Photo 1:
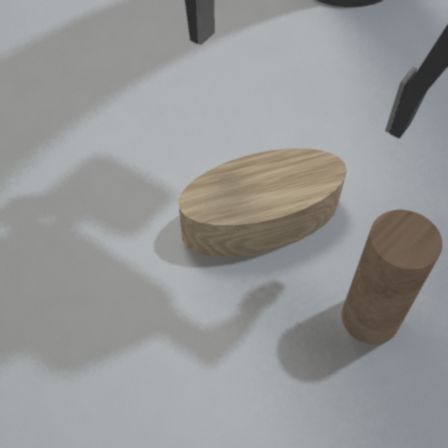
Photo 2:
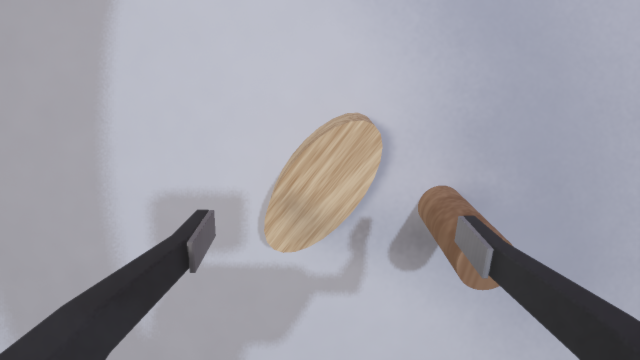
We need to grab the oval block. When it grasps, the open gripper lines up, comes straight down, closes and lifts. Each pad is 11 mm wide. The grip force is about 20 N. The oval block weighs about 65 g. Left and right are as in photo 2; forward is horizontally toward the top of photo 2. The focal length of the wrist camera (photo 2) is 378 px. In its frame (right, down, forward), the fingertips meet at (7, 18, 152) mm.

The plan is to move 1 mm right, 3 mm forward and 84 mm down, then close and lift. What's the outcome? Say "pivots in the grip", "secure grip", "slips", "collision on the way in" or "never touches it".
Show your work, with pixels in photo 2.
Open fingertips: (250, 159) and (409, 163)
Their height above the table: 16 mm
Way in: clear.
The fingers overlap it by 15 mm from their tips.
Width at the pads: 55 mm
Once gripped, the pads press on it about 10° from head-on.
Weight: about 65 g
Center of mass: (320, 182), 15 mm horizontally from the middle of where it's gripped
The pads can hold that.
Answer: secure grip

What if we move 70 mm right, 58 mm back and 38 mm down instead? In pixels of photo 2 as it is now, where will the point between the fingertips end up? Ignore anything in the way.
(458, 291)

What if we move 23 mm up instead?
(339, 254)
